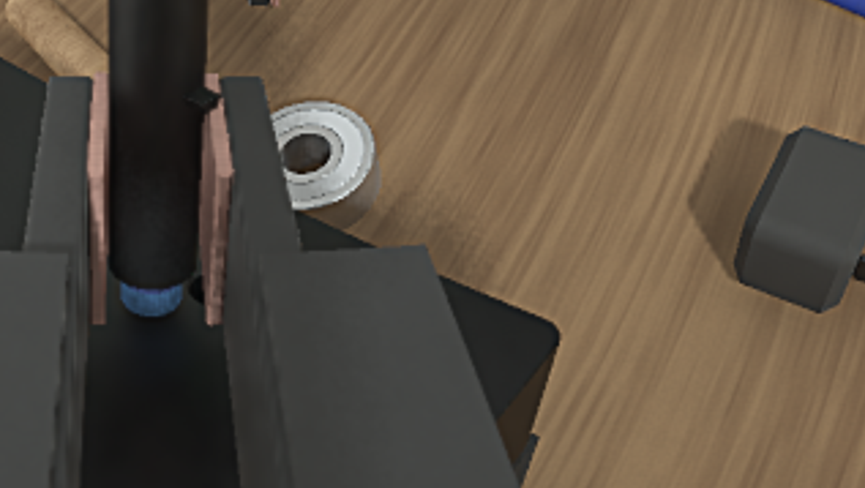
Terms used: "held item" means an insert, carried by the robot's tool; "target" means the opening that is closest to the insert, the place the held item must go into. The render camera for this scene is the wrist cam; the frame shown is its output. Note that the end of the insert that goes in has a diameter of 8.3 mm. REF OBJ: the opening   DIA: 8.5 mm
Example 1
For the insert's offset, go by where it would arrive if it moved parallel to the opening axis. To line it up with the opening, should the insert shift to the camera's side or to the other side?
the other side
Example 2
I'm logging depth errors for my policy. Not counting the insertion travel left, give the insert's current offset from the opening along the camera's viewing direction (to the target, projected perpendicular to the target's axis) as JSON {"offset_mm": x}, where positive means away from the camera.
{"offset_mm": -5}
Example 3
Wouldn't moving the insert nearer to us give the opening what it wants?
No
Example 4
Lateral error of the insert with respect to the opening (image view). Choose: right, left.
Left
